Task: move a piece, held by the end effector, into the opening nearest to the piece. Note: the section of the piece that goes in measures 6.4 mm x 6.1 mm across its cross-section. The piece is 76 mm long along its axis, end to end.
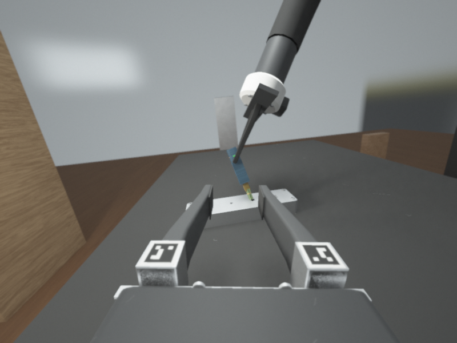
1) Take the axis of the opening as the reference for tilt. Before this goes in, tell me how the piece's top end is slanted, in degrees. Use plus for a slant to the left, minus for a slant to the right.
+18°
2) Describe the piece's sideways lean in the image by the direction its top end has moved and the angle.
Left, 18°
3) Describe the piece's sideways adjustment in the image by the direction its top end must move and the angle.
Right, 18°
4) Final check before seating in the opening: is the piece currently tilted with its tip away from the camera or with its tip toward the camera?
It is tilted with its tip 13° toward the camera.
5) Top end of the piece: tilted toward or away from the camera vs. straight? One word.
away
